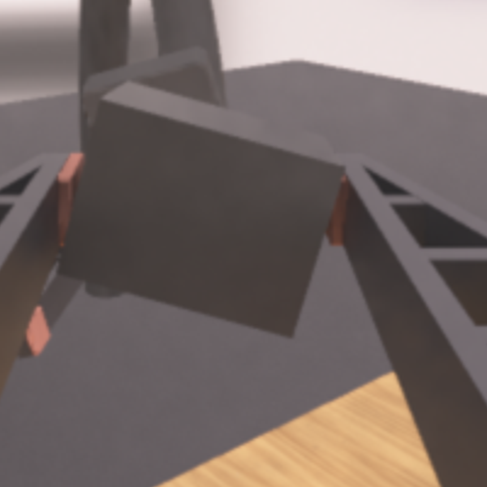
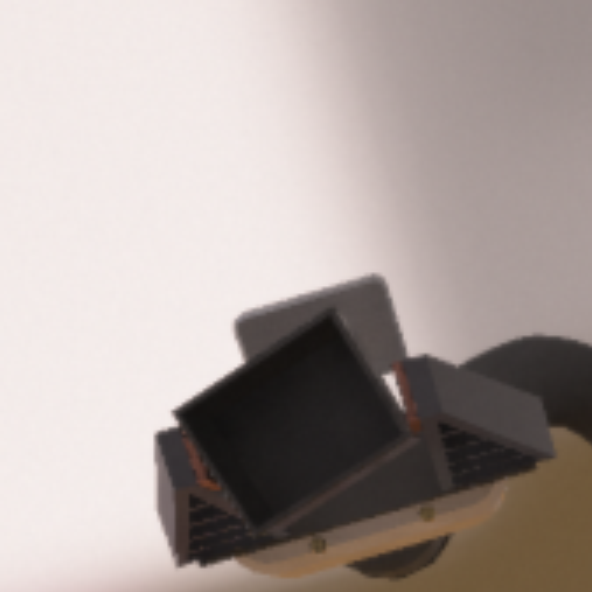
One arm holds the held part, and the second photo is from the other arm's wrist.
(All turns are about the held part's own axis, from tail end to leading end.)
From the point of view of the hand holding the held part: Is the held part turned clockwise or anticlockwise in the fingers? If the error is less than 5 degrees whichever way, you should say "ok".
Clockwise
